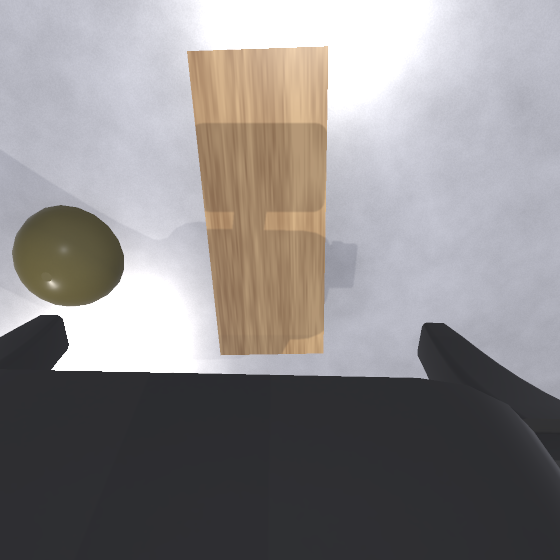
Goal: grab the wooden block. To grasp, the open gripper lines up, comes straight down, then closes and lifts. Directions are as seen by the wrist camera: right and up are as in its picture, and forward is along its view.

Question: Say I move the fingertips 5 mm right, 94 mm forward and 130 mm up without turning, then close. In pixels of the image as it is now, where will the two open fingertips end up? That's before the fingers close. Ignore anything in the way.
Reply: (175, 36) and (364, 40)

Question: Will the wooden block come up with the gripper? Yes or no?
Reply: No
